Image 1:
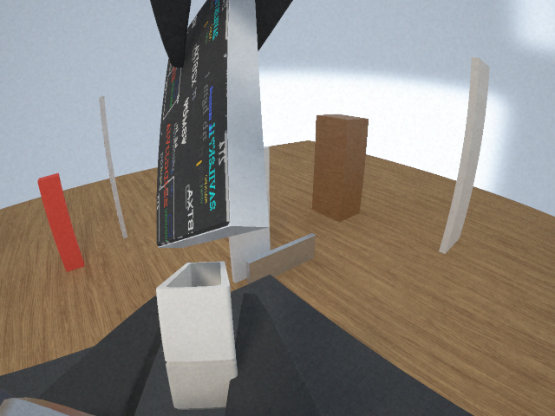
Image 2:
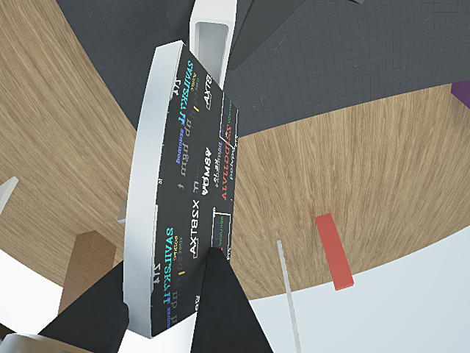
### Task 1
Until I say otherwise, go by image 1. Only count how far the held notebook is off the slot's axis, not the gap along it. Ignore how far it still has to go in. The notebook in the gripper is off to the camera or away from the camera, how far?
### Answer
To the camera, 4.1 mm.
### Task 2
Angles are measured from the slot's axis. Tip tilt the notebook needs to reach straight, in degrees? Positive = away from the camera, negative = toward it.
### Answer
+6°
